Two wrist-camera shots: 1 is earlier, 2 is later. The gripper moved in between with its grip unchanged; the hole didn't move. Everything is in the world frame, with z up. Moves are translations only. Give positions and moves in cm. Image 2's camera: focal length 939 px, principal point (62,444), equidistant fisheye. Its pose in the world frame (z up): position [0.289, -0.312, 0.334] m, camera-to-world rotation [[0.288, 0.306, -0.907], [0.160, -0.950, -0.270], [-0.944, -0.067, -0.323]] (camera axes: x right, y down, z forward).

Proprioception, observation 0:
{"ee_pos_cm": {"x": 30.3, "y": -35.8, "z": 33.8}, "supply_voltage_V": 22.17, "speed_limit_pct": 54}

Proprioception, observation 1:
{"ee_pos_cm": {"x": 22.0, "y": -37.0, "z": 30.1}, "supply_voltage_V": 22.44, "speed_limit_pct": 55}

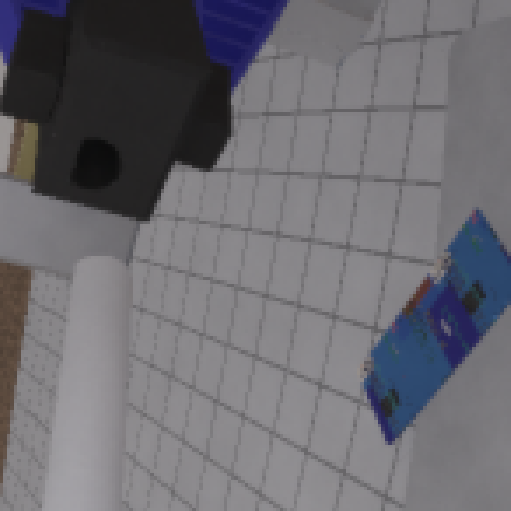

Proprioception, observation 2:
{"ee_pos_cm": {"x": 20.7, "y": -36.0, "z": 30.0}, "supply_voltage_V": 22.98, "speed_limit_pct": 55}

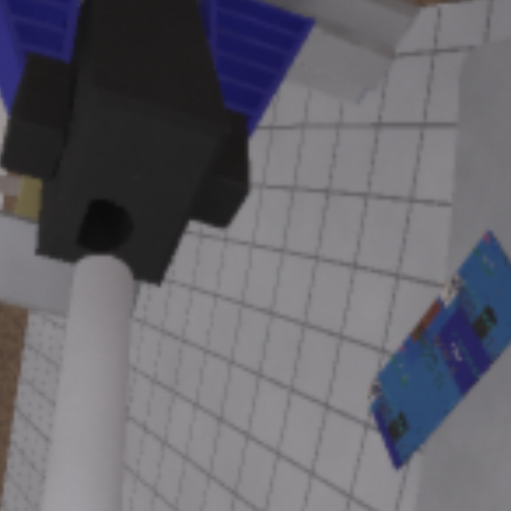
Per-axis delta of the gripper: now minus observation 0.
{"x": -9.6, "y": -0.2, "z": -3.8}
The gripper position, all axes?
{"x": 20.7, "y": -36.0, "z": 30.0}
